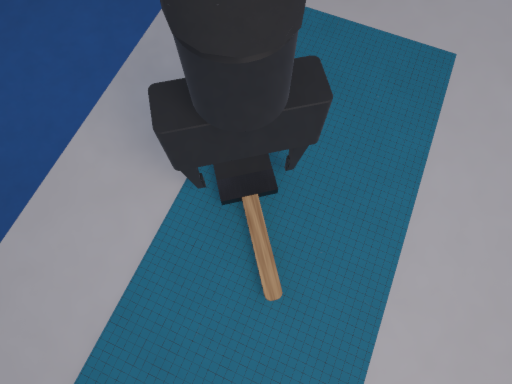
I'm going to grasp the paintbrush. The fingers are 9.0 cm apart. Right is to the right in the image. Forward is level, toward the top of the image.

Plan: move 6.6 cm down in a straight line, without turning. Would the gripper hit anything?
Yes
